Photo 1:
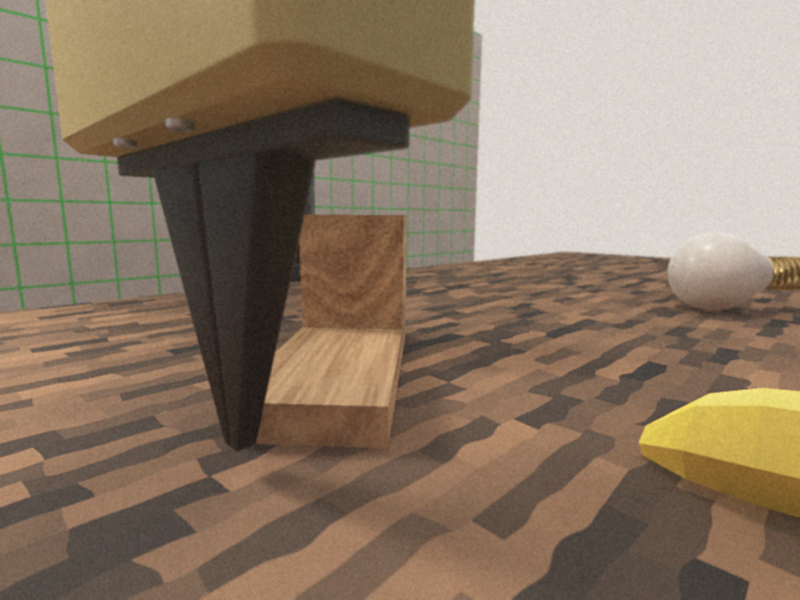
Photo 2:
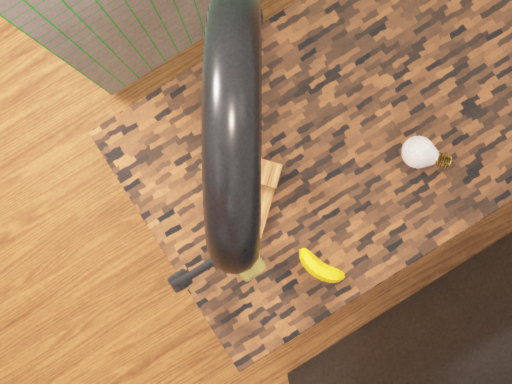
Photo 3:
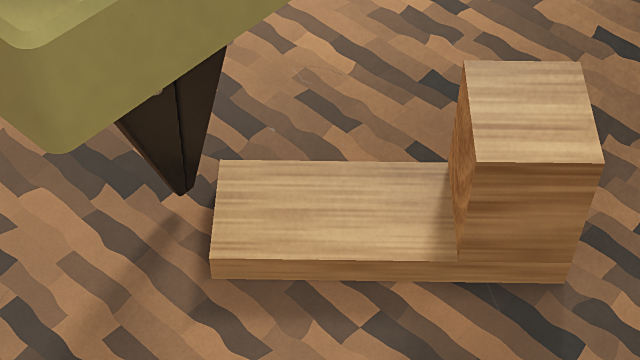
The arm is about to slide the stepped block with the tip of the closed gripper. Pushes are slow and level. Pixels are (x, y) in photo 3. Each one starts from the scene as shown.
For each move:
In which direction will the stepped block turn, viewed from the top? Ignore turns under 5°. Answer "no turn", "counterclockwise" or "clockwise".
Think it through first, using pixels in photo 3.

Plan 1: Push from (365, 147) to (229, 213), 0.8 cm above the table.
Center of mass: (459, 188)
Looking along the push, its line passes 5.2 cm right of the center of mass.
Pushing on the right turns it counterclockwise.
Answer: counterclockwise

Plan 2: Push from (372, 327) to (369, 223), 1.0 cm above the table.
Center of mass: (459, 188)
Looking along the push, its line passes 3.5 cm left of the center of mass.
Pushing on the left turns it clockwise.
Answer: clockwise

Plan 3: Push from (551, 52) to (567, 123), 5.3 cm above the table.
Center of mass: (459, 188)
Looking along the push, its line passes 3.8 cm left of the center of mass.
Pushing on the left turns it clockwise.
Answer: clockwise

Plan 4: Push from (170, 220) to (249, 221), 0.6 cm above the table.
Center of mass: (459, 188)
Looking along the push, its line passes 0.1 cm right of the center of mass.
That leaves almost no lever to turn it.
Answer: no turn

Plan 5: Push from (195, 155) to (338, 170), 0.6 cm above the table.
Center of mass: (459, 188)
Looking along the push, its line passes 2.1 cm left of the center of mass.
The fingertip meets that side 83° from head-on, so it slides along it, and the force ends up near the center of mass.
Answer: no turn
